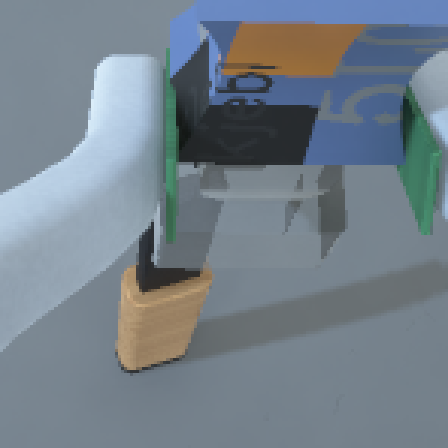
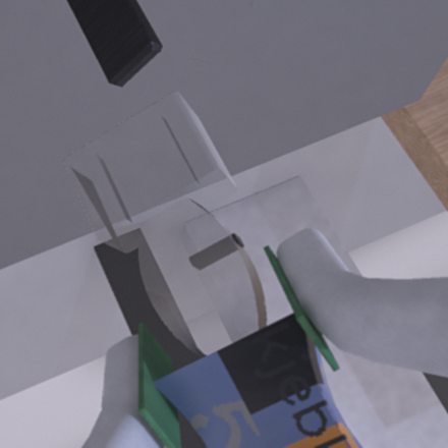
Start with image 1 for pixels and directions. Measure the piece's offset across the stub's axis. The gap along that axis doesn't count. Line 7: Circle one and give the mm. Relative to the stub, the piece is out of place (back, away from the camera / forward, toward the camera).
Forward, toward the camera, 10.4 mm

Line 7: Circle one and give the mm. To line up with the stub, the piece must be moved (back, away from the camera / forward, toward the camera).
Back, away from the camera, 10.4 mm

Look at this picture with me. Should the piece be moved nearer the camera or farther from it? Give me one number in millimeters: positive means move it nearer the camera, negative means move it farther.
-10.4 mm

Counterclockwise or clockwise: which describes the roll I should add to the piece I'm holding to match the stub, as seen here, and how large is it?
Counterclockwise, 19°.

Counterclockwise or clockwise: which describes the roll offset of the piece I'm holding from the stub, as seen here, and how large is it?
Clockwise, 19°.

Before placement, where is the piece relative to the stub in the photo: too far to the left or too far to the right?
It's too far to the right.

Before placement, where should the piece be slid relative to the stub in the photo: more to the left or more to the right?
It should be slid more to the left.

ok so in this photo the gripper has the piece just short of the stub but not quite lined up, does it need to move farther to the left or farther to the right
farther to the left
